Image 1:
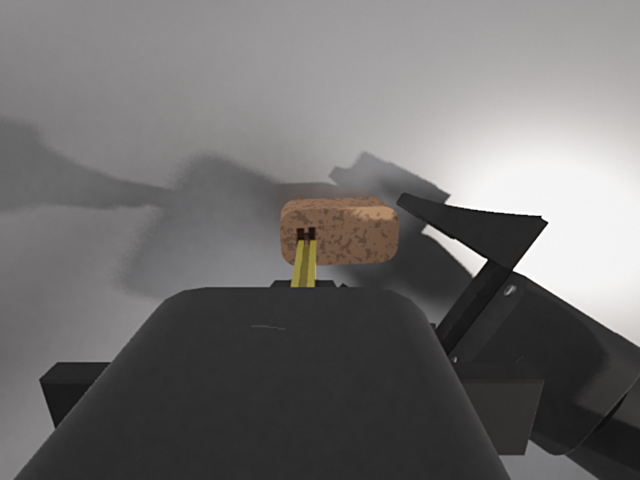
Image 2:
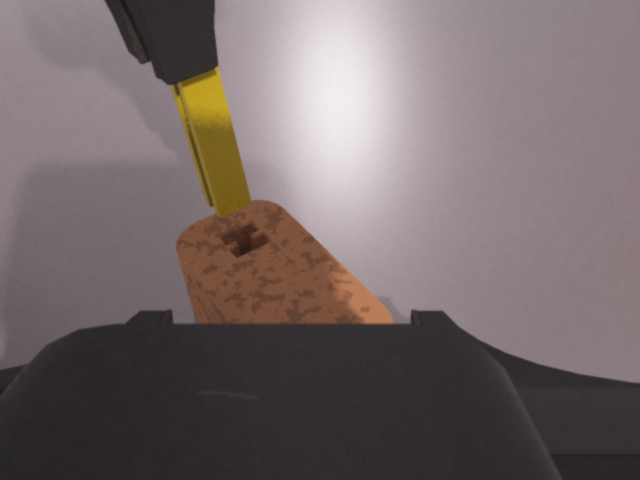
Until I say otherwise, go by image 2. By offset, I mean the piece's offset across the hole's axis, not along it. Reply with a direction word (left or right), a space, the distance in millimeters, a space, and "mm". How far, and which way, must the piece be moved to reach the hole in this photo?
right 1.8 mm
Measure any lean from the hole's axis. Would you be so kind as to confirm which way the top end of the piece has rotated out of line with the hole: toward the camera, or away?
Away
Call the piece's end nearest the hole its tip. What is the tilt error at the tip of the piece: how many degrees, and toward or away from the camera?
3.6° toward the camera
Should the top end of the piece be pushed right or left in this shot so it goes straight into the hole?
Right.
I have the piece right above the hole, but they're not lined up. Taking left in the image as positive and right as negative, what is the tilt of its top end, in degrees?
4.1°
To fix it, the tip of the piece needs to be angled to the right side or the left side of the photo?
It needs to be angled to the left side.
